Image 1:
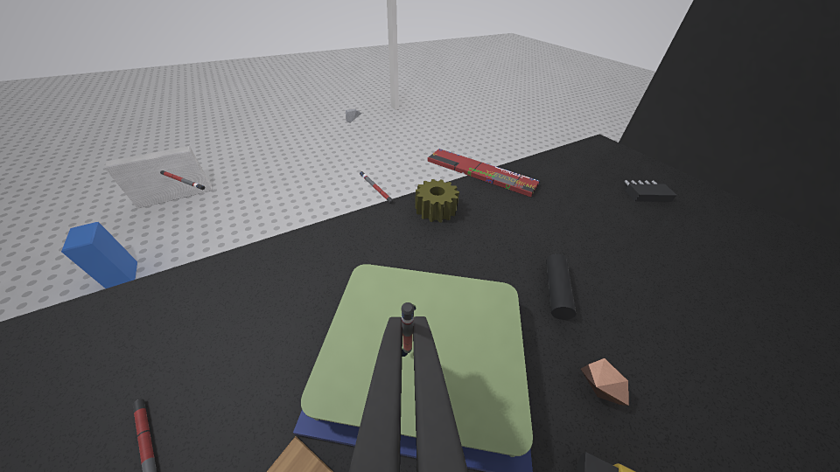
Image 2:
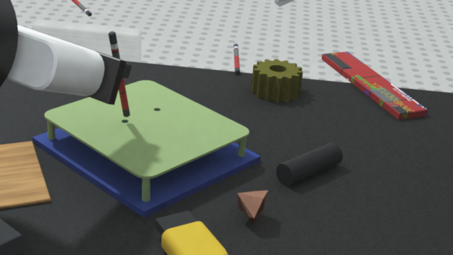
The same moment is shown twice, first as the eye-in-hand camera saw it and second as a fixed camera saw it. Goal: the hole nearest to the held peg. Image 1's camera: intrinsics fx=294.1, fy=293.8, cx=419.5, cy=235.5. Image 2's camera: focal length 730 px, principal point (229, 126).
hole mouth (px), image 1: (403, 352)
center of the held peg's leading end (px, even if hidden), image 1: (407, 349)
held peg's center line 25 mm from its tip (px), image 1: (407, 337)
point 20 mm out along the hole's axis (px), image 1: (403, 335)
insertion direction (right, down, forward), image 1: [-0.03, 0.72, 0.69]
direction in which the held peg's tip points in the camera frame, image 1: [-0.04, 0.55, 0.84]
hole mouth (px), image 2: (124, 121)
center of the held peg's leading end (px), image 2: (126, 115)
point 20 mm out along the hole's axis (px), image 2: (124, 95)
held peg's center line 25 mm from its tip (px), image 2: (121, 86)
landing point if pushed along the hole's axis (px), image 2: (126, 122)
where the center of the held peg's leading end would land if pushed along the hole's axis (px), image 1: (407, 353)

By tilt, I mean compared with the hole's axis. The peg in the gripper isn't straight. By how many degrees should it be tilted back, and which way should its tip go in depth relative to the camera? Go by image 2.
10°, tip toward the camera

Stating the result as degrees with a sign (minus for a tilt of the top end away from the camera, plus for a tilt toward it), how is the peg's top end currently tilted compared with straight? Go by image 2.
+10°

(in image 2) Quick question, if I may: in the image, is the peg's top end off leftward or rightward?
It is off 8° leftward.

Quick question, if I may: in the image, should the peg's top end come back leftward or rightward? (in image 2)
It should come back 8° rightward.

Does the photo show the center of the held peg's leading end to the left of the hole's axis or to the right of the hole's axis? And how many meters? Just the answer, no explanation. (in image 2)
right, 0.001 m

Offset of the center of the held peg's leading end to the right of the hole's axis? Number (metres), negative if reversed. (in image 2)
0.001
